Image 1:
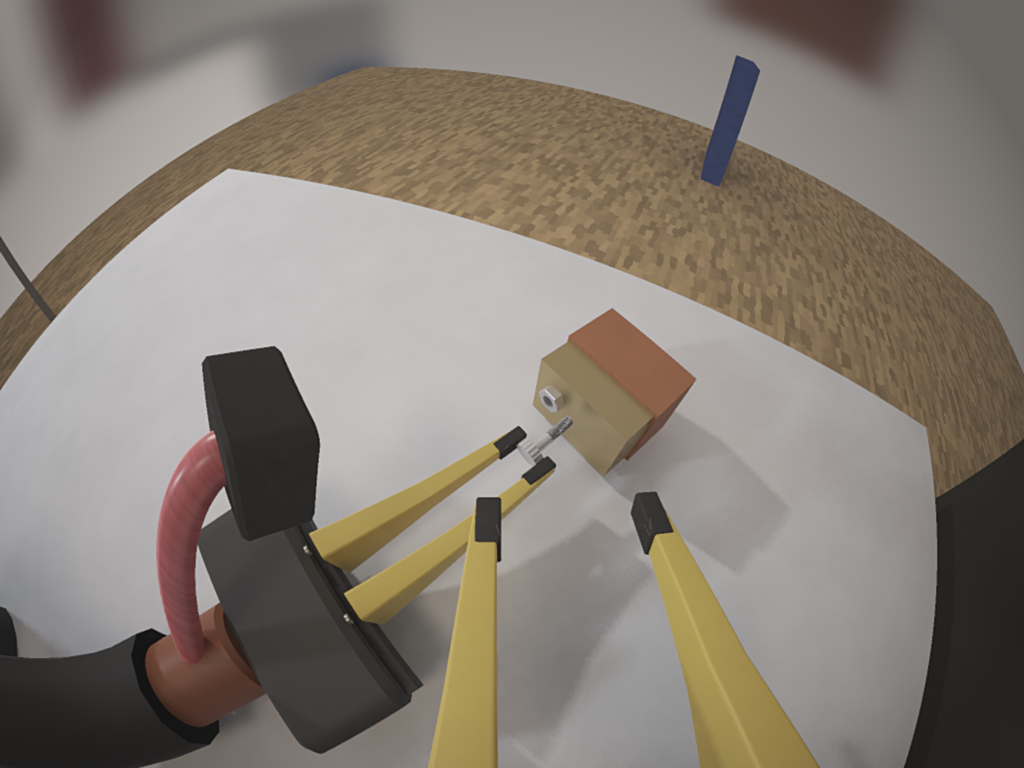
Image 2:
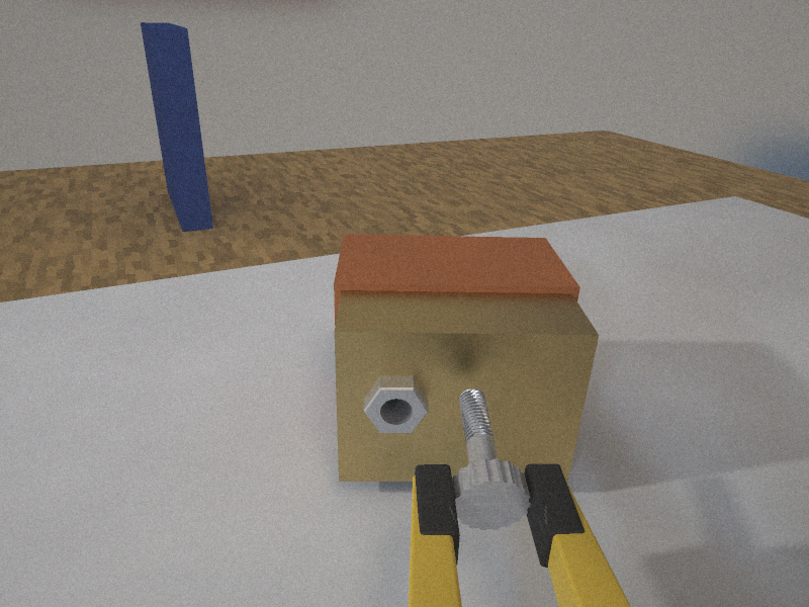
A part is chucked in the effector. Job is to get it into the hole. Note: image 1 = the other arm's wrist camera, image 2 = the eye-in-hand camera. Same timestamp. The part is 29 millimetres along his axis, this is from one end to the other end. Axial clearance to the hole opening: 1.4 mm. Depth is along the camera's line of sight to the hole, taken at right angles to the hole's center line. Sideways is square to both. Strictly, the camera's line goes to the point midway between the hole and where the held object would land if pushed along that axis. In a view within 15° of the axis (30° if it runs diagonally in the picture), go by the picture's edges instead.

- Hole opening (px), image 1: (547, 401)
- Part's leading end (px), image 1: (569, 420)
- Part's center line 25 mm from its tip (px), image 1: (532, 451)
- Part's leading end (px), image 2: (472, 397)
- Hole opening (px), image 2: (396, 411)
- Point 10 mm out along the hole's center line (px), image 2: (396, 440)
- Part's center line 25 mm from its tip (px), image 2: (488, 488)
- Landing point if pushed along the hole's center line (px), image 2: (471, 393)
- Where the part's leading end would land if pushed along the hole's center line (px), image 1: (571, 418)
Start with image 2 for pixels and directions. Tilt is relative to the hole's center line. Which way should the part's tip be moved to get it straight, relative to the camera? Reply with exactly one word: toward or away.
away
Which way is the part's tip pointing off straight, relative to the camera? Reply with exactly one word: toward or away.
toward
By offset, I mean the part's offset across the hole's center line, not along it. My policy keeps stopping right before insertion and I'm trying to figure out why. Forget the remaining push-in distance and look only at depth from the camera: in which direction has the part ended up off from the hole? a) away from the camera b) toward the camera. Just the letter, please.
b
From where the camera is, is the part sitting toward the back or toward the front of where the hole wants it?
front
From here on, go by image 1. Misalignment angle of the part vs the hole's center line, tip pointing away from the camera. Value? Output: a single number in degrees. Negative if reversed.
-6
